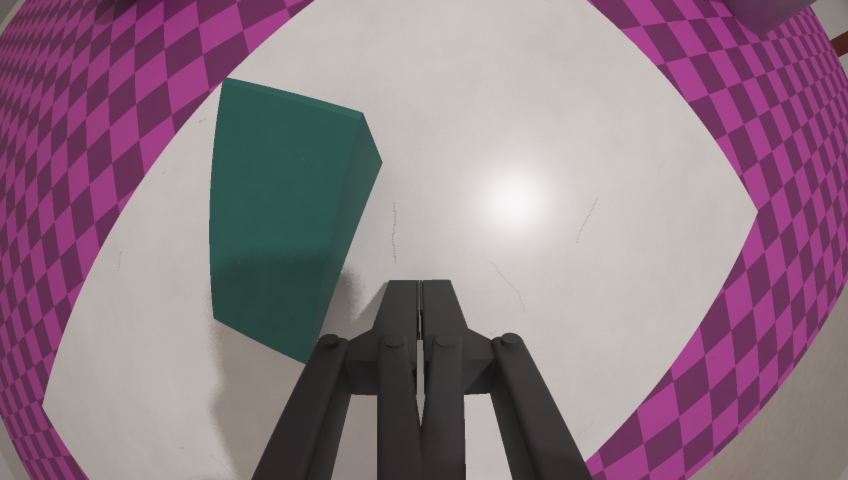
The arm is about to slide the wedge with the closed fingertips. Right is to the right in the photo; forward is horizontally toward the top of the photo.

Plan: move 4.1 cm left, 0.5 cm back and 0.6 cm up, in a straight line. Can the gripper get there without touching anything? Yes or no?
No

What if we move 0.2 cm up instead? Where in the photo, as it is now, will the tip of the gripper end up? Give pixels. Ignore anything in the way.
(419, 294)

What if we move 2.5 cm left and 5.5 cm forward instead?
(352, 141)

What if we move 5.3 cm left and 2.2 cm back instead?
(277, 347)

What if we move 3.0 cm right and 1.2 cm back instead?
(504, 327)
